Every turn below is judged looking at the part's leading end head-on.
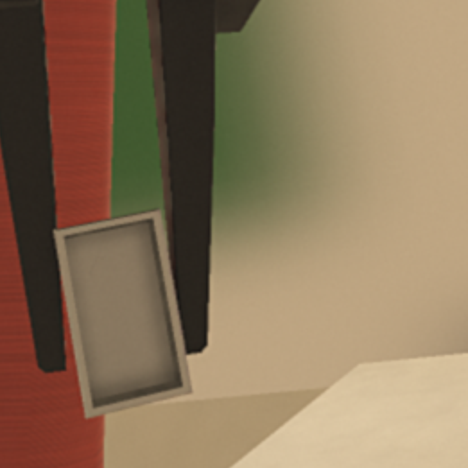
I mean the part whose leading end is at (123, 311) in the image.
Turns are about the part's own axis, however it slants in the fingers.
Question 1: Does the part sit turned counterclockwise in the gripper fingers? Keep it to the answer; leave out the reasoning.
Yes
